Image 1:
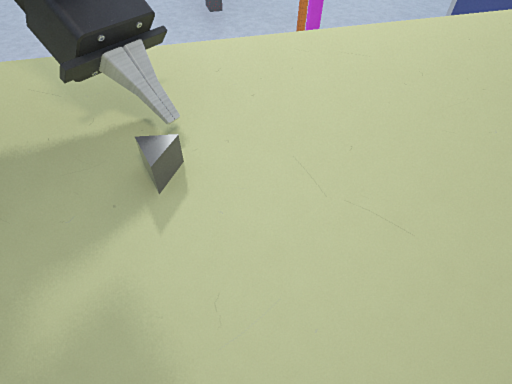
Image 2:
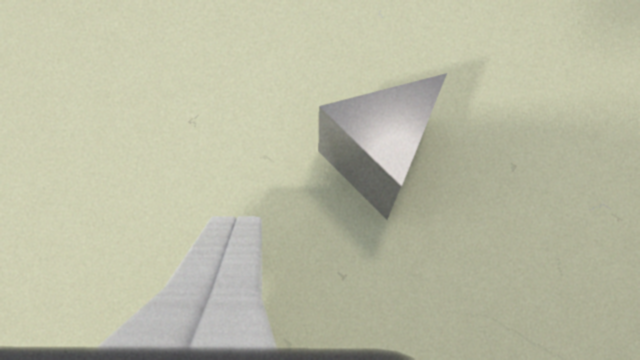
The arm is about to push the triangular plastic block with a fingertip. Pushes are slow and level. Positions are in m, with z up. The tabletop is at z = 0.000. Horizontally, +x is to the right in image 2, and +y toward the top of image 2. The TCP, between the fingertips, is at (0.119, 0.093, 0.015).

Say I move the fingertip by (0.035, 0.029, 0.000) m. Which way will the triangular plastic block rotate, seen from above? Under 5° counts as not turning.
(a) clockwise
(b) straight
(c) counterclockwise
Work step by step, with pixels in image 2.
The push goes from (237, 222) to (362, 128).
In image 2, it goes mostly right.
The center of mass is at (383, 142).
The push's line passes above the center of mass.
Pushing right, above the center of mass, turns it clockwise.
Answer: a
